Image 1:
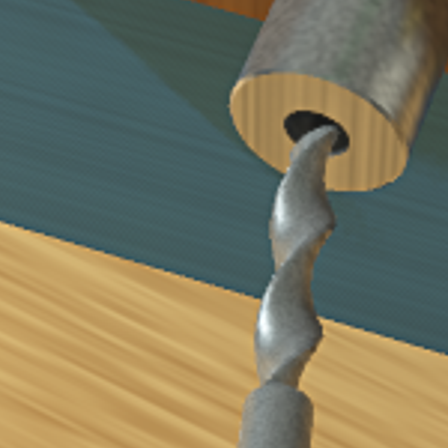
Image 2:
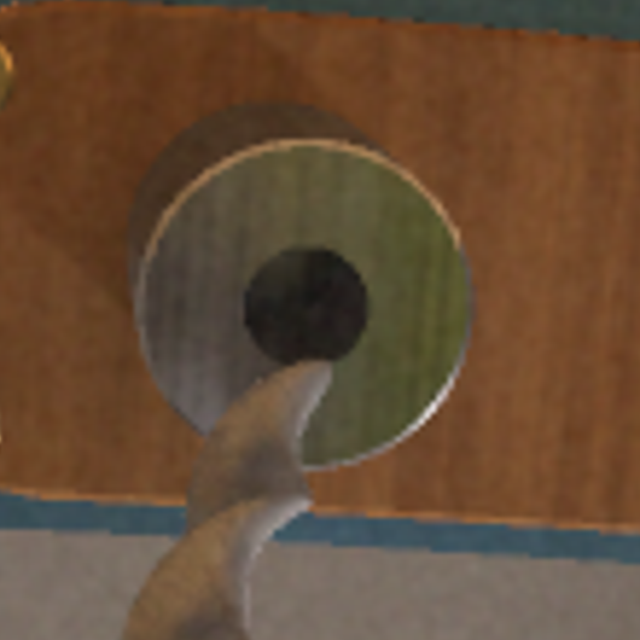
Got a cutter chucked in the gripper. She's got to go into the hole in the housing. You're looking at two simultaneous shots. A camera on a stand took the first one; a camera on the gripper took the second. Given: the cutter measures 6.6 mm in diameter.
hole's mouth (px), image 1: (316, 133)
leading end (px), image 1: (314, 144)
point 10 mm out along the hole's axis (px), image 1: (285, 206)
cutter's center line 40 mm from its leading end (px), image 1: (278, 416)
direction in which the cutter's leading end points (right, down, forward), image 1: [0.06, -0.61, 0.79]
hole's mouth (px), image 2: (306, 308)
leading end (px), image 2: (287, 395)
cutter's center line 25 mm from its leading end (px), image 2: (201, 615)
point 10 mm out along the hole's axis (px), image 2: (324, 340)
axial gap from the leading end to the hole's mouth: 4.5 mm
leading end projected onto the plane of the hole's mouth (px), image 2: (281, 378)
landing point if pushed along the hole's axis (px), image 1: (328, 111)
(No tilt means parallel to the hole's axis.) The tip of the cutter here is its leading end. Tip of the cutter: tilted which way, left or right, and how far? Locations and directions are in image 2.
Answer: 14° to the right
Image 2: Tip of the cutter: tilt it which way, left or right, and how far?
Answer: 14° to the left
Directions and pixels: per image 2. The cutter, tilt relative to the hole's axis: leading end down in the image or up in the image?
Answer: up
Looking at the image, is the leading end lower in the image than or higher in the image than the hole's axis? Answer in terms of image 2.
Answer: lower
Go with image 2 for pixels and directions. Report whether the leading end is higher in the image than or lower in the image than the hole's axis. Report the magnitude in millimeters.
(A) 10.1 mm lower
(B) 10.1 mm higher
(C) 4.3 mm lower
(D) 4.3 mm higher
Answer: C
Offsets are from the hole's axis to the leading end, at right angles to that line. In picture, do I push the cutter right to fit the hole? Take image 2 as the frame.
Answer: Yes
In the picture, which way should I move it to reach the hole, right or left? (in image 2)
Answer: right
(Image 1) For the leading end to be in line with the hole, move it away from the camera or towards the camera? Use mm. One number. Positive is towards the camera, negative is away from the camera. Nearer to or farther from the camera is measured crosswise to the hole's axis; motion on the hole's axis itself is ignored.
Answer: -4.5
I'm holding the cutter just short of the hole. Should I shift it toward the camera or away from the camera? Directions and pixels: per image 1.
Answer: I should shift it away from the camera.
